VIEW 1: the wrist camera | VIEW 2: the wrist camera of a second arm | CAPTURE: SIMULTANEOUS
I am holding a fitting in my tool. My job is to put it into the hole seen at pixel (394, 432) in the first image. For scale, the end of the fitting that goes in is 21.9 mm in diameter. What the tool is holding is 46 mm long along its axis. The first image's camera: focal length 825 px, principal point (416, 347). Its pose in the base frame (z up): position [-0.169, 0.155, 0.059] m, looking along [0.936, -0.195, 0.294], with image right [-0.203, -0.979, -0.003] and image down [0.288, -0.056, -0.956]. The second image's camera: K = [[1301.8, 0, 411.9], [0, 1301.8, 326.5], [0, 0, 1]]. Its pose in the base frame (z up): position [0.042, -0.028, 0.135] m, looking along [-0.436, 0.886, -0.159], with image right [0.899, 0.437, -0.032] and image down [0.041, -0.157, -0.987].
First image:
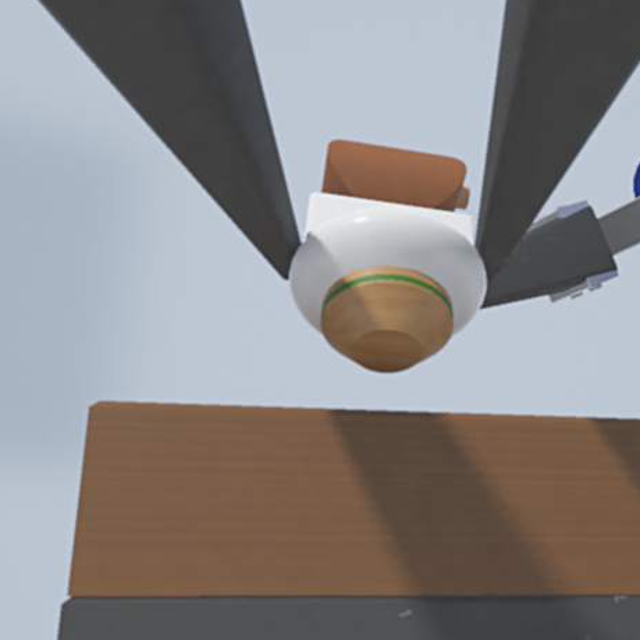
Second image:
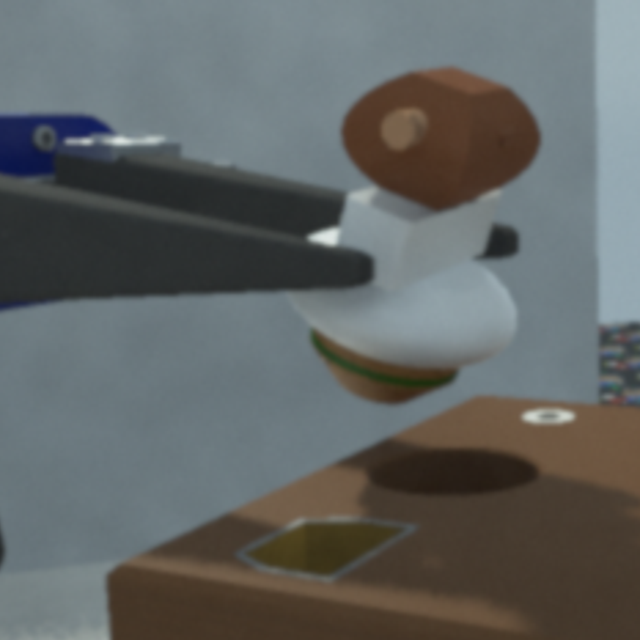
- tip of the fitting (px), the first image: (386, 352)
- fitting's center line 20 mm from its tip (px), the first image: (388, 262)
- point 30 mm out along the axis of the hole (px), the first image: (394, 272)
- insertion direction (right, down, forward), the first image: [0.00, 0.96, -0.29]
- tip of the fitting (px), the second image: (375, 385)
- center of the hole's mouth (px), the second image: (453, 469)
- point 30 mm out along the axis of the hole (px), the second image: (447, 253)
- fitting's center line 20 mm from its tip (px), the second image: (411, 258)
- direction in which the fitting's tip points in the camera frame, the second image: [-0.26, 0.89, 0.37]
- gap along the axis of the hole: 10 mm
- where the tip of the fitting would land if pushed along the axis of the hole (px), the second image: (377, 454)
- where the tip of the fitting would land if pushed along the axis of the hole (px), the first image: (386, 415)

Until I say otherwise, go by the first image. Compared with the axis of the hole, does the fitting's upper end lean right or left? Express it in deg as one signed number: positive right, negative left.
0.5

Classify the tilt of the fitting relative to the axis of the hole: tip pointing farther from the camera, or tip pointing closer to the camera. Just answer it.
closer

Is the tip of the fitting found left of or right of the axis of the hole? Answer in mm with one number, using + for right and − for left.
-1

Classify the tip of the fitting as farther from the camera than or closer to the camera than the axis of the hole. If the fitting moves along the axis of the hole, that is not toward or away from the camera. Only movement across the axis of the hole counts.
closer

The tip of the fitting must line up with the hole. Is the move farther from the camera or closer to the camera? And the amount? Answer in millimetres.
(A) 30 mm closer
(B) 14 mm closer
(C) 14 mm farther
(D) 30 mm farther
C
